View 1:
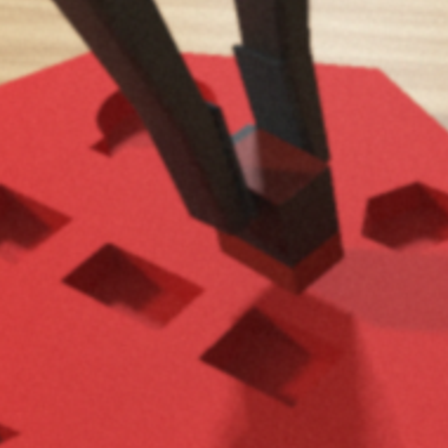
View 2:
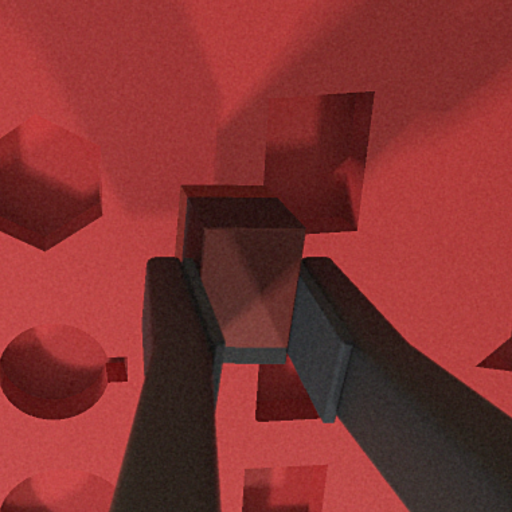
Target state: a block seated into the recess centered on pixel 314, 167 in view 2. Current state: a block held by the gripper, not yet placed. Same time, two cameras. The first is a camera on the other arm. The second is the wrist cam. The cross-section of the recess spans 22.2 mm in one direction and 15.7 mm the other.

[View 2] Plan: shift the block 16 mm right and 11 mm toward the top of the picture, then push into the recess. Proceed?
Not yet. Swing the block's back end 2.1° toward the bottom of the picture, pivoting on its leading end. Twist it 4.1° counterclockwise, as seen from its back end. Then make that move, and guide it straight in.
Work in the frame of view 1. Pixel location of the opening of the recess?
(272, 354)
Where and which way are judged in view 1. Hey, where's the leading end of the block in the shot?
(283, 255)
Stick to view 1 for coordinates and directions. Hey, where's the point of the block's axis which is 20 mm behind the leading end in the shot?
(264, 168)
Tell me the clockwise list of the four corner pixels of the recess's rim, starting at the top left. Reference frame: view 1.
(196, 359), (253, 305), (348, 350), (292, 408)
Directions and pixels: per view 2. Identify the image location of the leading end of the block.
(216, 245)
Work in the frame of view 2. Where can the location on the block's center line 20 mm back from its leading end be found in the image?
(244, 295)
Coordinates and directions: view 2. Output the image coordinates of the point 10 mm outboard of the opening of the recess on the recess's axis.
(336, 186)
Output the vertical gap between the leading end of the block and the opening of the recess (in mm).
6 mm
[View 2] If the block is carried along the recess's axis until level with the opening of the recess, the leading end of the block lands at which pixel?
(208, 230)
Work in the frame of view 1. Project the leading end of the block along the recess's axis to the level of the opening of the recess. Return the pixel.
(289, 281)
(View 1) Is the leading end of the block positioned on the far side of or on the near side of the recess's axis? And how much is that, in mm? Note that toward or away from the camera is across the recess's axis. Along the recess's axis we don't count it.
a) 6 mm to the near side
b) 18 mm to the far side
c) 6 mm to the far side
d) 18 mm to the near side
b
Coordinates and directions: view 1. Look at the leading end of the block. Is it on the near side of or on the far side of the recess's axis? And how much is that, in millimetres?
far side, 18 mm
